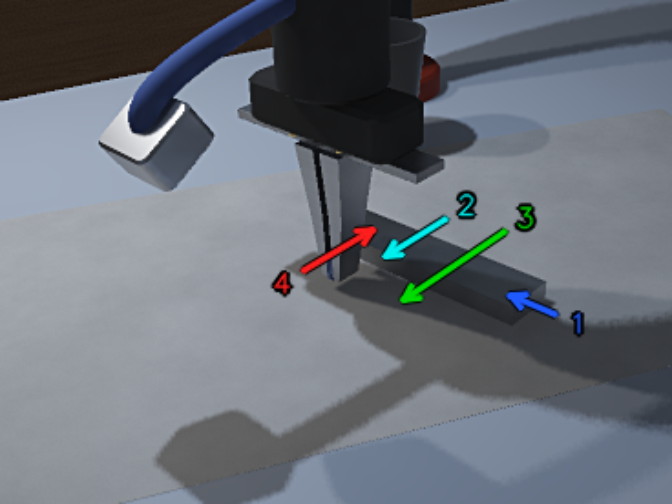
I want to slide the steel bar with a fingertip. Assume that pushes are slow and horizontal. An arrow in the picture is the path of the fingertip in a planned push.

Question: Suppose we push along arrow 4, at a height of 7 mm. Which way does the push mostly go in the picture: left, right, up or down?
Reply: right

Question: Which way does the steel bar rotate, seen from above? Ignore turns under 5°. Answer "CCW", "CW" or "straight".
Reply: CW
